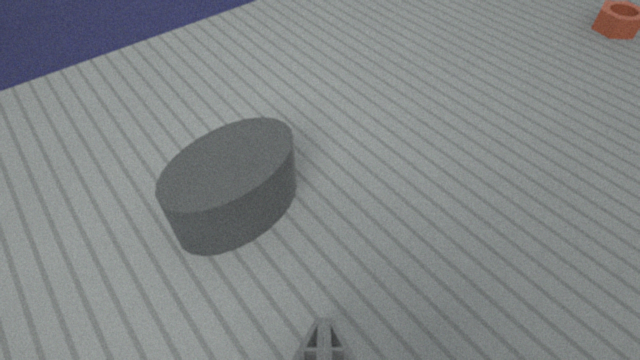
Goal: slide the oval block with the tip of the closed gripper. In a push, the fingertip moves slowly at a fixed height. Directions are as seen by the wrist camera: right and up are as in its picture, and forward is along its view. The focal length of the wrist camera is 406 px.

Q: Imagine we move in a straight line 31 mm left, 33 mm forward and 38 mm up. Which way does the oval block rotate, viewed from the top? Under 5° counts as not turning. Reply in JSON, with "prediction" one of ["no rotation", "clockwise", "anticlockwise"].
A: {"prediction": "no rotation"}

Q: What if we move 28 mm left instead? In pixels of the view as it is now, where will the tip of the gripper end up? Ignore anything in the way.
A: [239, 328]

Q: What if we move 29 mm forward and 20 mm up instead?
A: [323, 252]
